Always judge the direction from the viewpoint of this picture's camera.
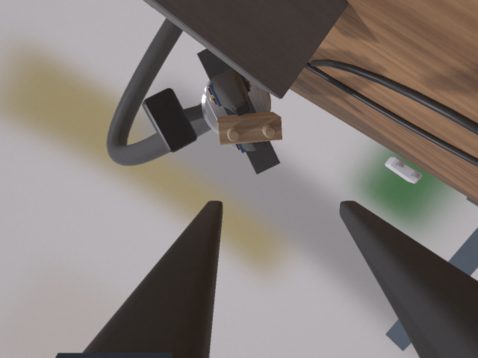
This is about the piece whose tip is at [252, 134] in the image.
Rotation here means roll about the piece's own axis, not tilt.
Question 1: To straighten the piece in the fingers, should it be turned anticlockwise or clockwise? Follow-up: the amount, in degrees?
Anticlockwise, 22°
